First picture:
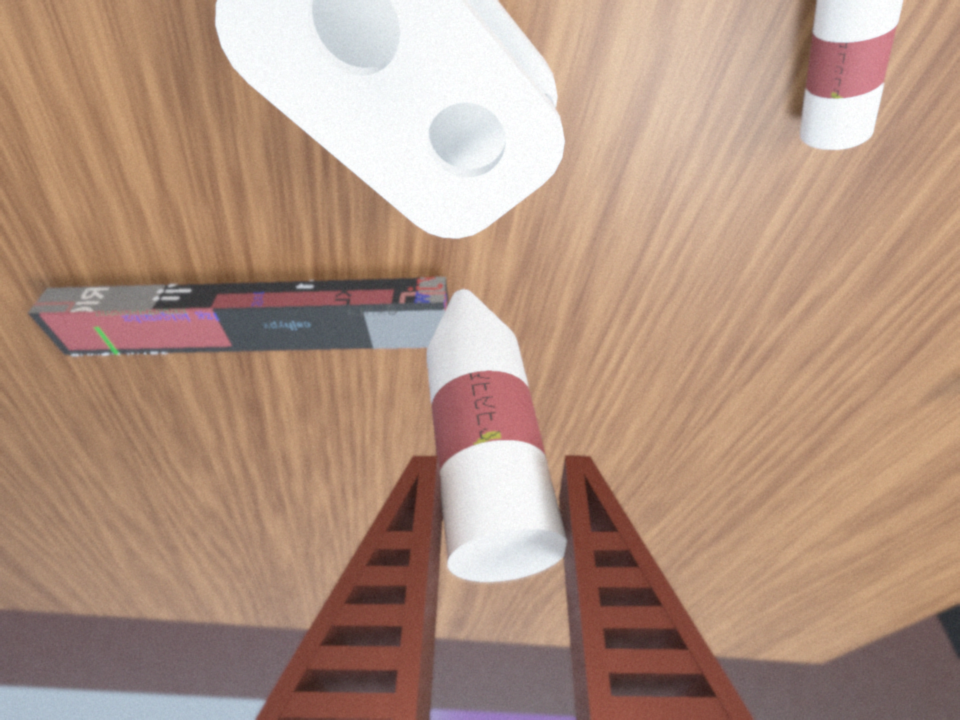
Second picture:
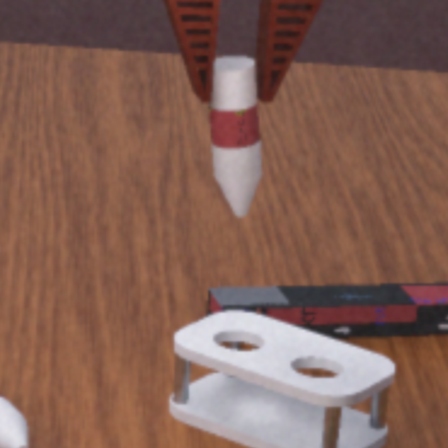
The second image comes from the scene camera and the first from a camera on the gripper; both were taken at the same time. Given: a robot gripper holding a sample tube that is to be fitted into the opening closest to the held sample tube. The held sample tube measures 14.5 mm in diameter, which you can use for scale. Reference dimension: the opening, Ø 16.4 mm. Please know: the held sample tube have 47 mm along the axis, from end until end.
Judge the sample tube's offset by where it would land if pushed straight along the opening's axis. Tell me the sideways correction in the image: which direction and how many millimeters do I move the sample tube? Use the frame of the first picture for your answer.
Left, 1.1 mm
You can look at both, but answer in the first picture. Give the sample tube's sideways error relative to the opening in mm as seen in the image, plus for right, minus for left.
+1.1 mm
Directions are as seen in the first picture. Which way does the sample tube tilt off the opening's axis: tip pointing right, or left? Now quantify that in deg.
left, 8.9°
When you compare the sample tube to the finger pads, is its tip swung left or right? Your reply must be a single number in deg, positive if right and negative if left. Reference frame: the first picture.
-8.9
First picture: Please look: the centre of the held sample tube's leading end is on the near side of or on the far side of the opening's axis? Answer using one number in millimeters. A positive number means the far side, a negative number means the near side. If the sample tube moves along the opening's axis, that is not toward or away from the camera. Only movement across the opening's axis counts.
8.8
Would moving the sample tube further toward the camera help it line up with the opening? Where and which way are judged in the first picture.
Yes
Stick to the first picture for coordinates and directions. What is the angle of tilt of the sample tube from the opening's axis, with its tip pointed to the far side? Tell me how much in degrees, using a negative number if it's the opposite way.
0.9
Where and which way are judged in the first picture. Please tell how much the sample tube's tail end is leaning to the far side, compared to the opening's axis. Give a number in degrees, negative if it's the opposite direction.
-0.9
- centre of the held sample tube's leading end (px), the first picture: (462, 297)
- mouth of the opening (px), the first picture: (466, 142)
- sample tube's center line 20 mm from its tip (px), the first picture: (478, 385)
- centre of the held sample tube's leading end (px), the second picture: (241, 214)
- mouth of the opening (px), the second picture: (239, 340)
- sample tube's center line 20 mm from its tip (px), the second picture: (236, 151)
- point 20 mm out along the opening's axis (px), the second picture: (244, 279)
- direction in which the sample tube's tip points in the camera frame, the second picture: [0.06, 0.85, 0.52]
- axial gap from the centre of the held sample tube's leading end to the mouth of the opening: 37.8 mm
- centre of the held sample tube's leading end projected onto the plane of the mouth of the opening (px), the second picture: (231, 329)
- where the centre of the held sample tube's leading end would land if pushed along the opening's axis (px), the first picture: (469, 180)
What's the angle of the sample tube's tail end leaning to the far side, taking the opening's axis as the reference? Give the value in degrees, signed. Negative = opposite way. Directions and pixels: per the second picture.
-2.5
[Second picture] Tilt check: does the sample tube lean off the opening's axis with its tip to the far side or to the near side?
far side
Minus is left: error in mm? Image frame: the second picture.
-2.7 mm
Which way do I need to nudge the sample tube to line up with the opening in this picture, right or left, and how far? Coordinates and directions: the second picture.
Right, 2.7 mm
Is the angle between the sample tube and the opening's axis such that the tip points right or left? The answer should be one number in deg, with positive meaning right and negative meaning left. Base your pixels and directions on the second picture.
8.6
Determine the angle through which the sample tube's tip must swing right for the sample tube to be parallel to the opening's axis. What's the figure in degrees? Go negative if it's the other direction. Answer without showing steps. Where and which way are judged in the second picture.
-8.6
